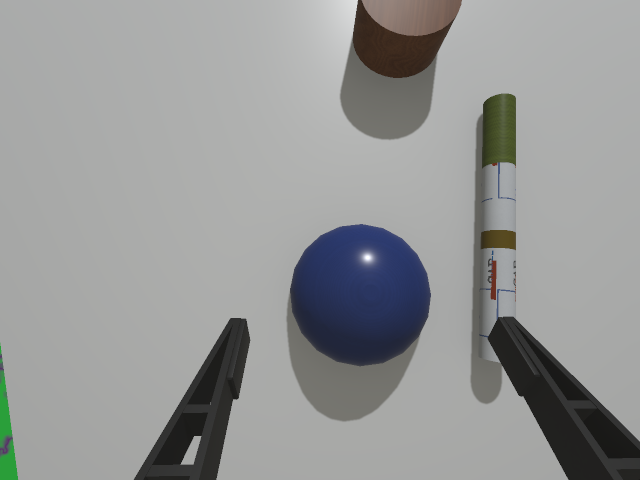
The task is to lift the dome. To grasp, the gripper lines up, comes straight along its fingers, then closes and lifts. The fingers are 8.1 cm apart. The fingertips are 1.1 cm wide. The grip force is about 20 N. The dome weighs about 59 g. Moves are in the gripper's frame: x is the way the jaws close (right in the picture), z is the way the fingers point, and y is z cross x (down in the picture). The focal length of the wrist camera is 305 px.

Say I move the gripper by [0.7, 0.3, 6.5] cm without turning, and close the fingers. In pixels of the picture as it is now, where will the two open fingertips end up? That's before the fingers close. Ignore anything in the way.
[286, 228] and [444, 228]

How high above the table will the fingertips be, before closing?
1.2 cm

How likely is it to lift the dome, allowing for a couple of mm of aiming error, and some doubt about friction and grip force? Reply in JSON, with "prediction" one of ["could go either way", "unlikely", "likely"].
{"prediction": "unlikely"}
